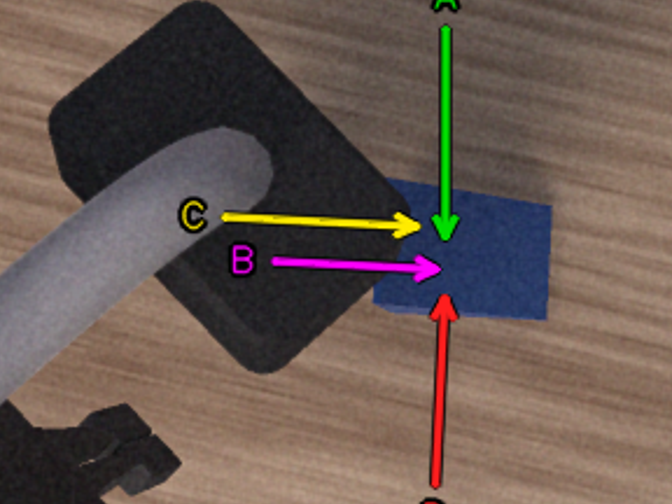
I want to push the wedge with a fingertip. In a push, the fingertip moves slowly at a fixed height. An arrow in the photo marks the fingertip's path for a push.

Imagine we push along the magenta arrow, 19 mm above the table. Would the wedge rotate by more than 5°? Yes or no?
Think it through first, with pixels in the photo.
The push goes from (274, 261) to (436, 269).
In the photo, it goes mostly right.
The center of mass is at (445, 253).
The push's line passes below the center of mass.
Pushing right, below the center of mass, turns it counterclockwise.
Answer: Yes
